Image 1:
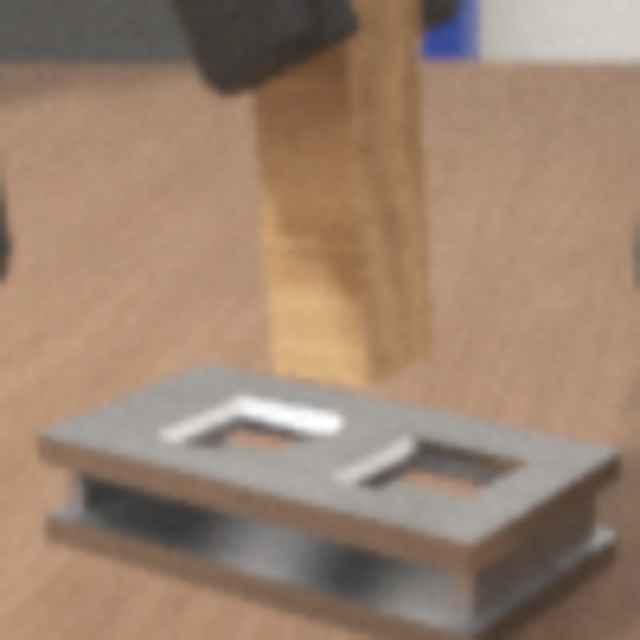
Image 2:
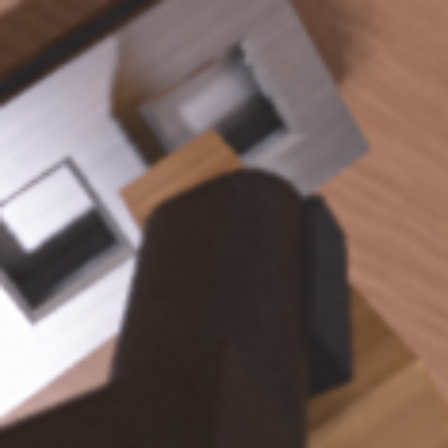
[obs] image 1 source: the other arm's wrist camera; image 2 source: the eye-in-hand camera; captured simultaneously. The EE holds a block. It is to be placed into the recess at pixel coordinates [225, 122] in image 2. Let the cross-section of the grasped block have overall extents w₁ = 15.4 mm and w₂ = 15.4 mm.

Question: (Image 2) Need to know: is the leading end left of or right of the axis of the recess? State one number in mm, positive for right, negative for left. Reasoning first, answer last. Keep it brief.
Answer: Leading end at x=191, y=200, recess at x=225, y=122
Gap along the axis ≈ 13.0 mm
Pushed straight in, it lands at x=167, y=173
Its miss has a component of 59.7 px left
Scale that way ≈ 6.43 px/mm
Offset = 59.7 / 6.43 = 9.3 mm
Answer: -9.3
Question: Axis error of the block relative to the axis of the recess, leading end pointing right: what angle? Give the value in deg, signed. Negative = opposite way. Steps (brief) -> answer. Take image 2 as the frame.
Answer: Leading end at x=191, y=200
50 mm back along its center line: x=315, y=376
If it were straight, that would be at x=334, y=360
The difference has a component of 19.3 px left
At about 9.48 px/mm, that's 19.3 / 9.48 = 2.0 mm
Its back end leans asin(2.0 / 50) = 2° that way, so its leading end points right
Answer: 2
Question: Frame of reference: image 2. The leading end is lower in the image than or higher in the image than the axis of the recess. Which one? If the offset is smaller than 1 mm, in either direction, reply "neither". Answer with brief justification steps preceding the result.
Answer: Leading end at x=191, y=200, recess at x=225, y=122
Gap along the axis ≈ 13.0 mm
Pushed straight in, it lands at x=167, y=173
Its miss has a component of 44.0 px down in the image
Scale that way ≈ 6.36 px/mm
Offset = 44.0 / 6.36 = 6.9 mm
Answer: Lower
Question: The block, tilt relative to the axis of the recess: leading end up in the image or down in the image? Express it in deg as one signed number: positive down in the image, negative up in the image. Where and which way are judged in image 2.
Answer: -2
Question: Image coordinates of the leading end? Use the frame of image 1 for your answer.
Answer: x=354, y=367
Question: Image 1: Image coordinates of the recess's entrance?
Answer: x=431, y=470
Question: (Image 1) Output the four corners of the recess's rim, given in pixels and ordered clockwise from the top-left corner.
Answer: x=346, y=476, x=413, y=441, x=515, y=463, x=449, y=501
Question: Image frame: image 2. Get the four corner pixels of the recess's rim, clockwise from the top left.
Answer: x=151, y=110, x=243, y=47, x=294, y=134, x=207, y=195
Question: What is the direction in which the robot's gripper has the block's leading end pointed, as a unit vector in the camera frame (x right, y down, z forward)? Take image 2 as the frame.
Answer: [-0.33, -0.31, 0.89]
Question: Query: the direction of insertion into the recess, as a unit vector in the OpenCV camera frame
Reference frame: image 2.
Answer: [-0.36, -0.28, 0.89]
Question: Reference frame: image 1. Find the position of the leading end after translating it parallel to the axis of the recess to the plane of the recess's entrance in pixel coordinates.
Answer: x=355, y=457
